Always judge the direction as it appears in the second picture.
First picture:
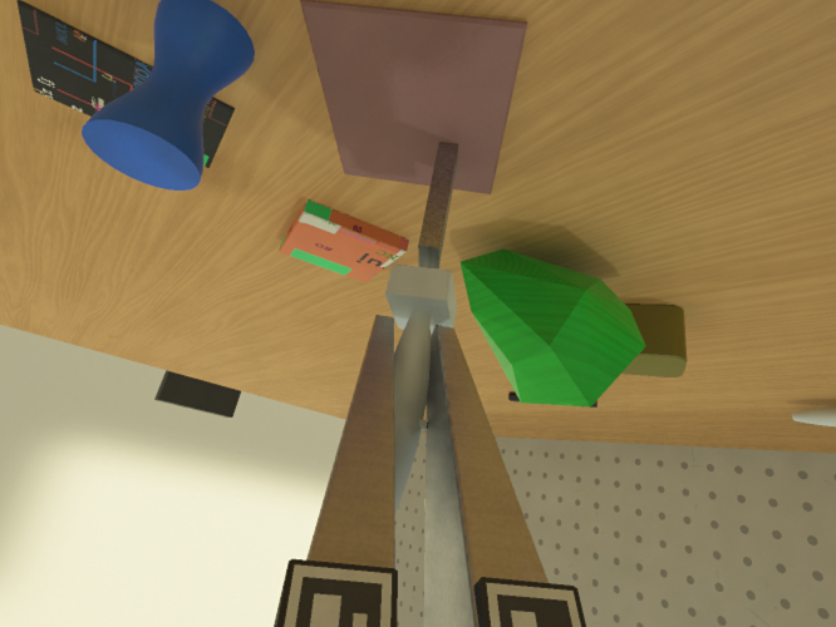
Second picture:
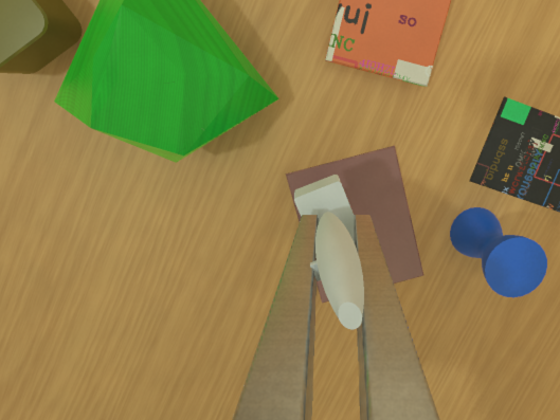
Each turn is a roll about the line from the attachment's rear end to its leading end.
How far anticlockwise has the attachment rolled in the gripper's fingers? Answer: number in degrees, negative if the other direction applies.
21
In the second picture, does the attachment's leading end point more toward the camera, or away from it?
Away
